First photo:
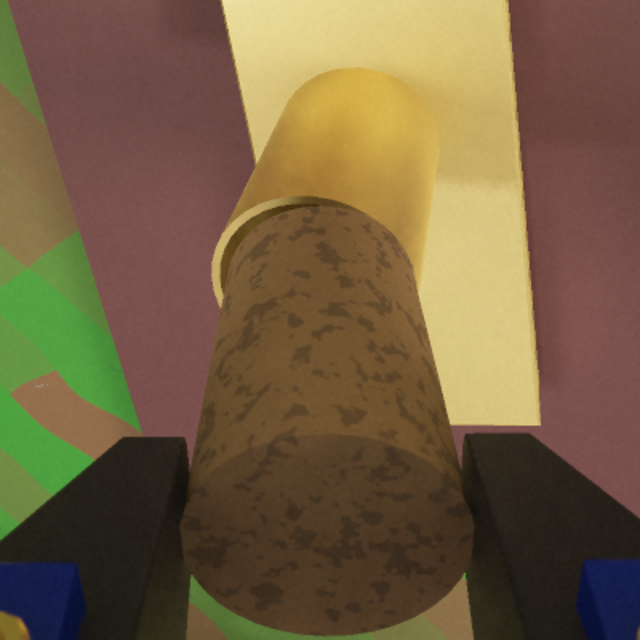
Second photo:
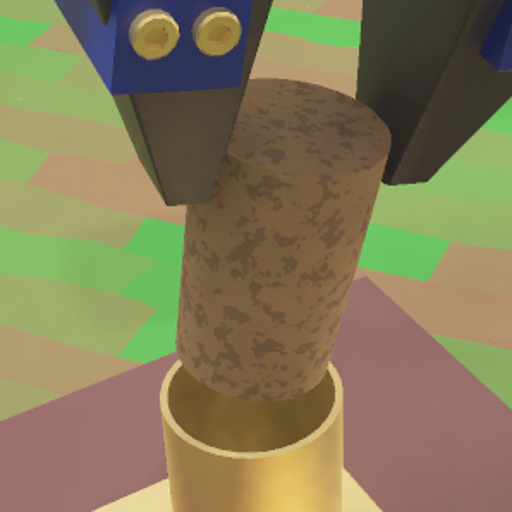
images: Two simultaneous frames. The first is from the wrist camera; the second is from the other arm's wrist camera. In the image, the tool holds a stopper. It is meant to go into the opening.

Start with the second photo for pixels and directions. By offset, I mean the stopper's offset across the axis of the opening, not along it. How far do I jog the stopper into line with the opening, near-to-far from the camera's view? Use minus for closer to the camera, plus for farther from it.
-4.7 mm
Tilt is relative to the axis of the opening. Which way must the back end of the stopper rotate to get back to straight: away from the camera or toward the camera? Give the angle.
Toward the camera, 2°
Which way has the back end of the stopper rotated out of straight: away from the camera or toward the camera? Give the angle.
Away from the camera, 2°
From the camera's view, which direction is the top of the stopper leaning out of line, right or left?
Right
